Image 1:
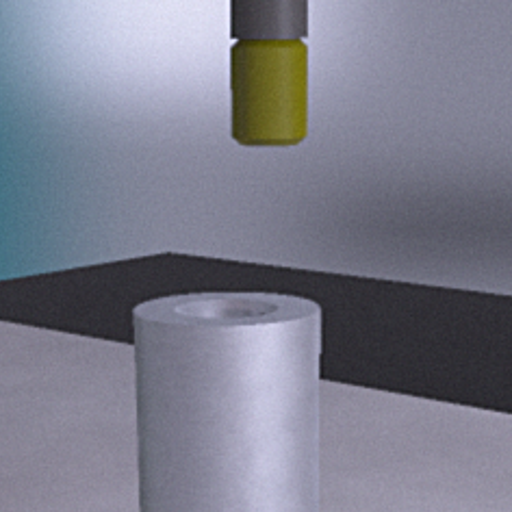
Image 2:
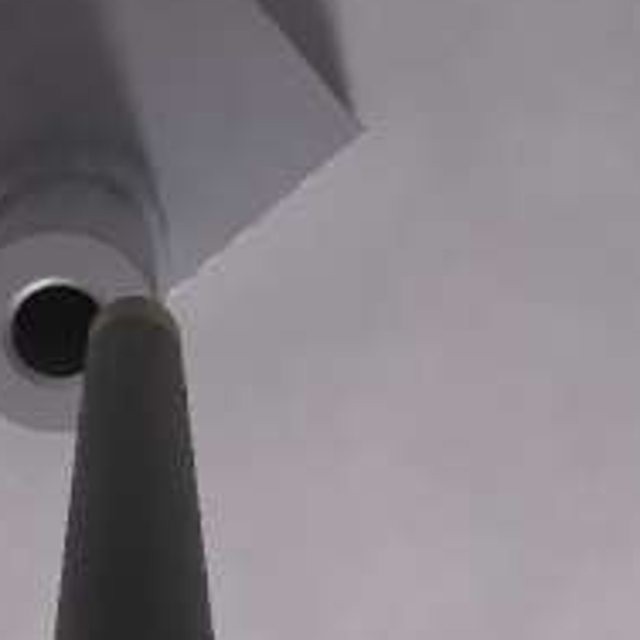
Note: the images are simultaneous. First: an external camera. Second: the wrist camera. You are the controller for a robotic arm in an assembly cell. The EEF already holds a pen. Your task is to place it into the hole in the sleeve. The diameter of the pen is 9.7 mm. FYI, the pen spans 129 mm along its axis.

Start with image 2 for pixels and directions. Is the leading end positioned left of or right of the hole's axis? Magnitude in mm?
right, 8.7 mm

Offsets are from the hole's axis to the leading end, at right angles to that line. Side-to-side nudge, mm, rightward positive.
-8.7 mm

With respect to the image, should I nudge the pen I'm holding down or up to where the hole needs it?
down

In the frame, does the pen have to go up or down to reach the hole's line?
It has to go down in the frame.

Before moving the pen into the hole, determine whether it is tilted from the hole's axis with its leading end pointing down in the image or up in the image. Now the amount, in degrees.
0.0°

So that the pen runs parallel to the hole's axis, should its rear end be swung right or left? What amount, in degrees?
0.0°
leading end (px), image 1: (269, 144)
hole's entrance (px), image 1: (226, 308)
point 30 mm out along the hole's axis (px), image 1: (223, 62)
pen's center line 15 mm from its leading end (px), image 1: (268, 20)
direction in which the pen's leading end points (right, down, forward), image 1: [0.02, 0.95, 0.30]
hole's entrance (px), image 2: (58, 333)
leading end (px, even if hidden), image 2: (134, 339)
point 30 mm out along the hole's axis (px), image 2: (46, 397)
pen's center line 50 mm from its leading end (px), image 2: (134, 475)
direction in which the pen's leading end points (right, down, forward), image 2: [0.00, -0.15, 0.99]
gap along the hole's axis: 19.6 mm
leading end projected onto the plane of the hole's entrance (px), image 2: (134, 302)
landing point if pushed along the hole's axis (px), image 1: (270, 297)

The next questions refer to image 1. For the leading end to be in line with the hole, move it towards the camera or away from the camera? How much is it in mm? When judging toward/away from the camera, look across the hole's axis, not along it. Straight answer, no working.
towards, 7.5 mm
